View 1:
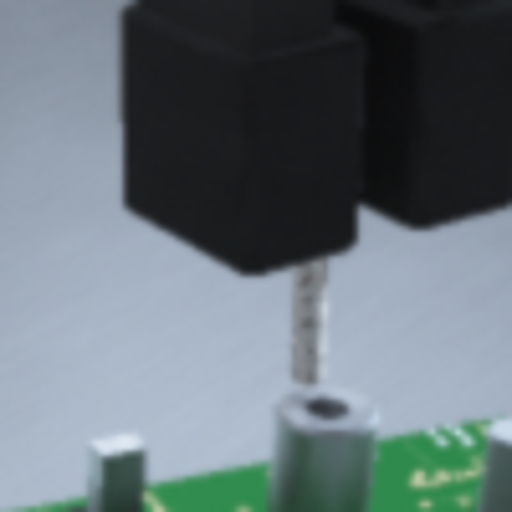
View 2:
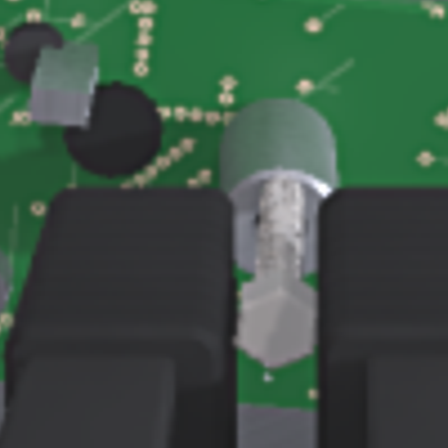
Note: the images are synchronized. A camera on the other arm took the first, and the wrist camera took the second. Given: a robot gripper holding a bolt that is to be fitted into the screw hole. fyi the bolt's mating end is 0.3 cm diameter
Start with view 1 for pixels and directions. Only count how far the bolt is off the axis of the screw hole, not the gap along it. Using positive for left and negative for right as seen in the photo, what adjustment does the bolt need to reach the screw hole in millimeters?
-2 mm
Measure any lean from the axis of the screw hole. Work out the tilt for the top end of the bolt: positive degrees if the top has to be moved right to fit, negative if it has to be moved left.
+3.3°
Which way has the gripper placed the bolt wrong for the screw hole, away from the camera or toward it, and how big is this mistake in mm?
Away from the camera, 3 mm.
